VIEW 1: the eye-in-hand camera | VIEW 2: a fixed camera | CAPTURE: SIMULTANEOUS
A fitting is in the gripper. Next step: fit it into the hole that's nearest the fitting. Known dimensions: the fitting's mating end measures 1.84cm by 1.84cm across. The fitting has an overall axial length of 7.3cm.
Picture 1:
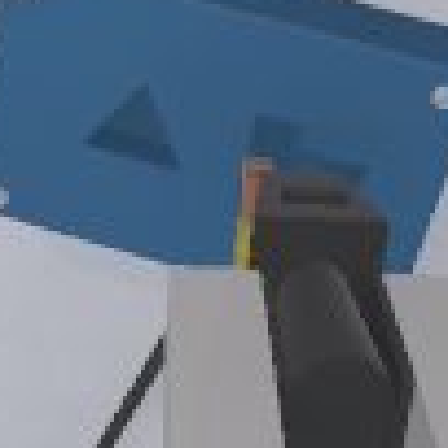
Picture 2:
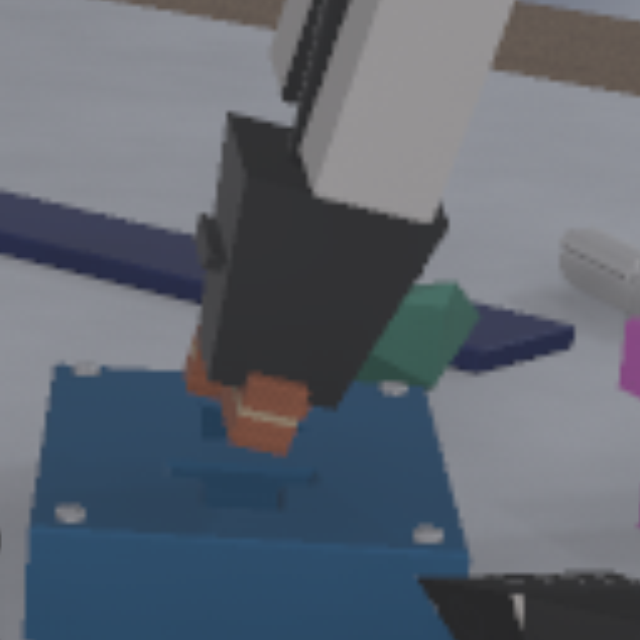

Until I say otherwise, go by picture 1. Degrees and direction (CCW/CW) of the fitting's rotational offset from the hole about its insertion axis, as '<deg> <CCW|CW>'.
8.5 CCW
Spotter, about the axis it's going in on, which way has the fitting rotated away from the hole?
Counterclockwise
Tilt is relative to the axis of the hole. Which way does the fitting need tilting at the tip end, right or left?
Right
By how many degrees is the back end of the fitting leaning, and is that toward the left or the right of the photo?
11.3°, toward the right.
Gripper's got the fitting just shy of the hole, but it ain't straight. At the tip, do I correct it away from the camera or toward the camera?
Toward
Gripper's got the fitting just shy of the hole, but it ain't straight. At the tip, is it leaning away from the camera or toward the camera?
Away
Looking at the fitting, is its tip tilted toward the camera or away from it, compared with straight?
away
